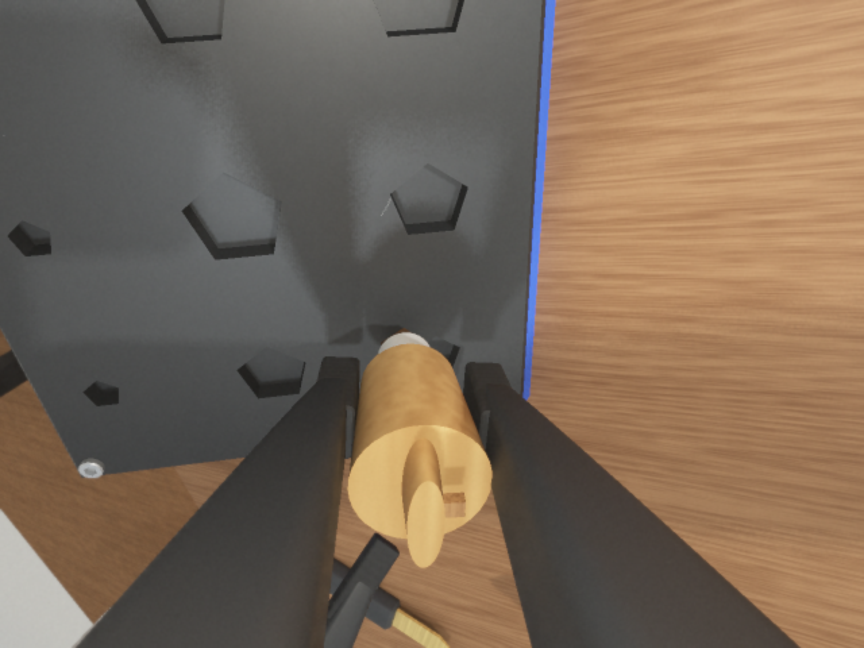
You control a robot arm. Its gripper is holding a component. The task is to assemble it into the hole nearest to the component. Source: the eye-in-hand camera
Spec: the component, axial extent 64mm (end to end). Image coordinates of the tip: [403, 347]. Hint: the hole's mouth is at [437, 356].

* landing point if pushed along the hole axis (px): [402, 339]
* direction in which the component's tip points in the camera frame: [-0.11, -0.50, 0.86]
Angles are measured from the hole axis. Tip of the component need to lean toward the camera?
Yes
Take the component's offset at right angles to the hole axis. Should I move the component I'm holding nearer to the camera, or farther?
I should move it farther.
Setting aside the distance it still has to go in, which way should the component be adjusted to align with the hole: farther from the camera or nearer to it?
Farther
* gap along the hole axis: 4 mm
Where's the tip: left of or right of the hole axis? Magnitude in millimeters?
left, 9 mm
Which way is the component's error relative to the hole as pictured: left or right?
Left
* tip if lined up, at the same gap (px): [438, 364]
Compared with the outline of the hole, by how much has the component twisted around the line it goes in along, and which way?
Clockwise, 5°.
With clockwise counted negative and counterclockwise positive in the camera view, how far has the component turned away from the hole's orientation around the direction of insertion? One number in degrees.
-5°
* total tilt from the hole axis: 5°
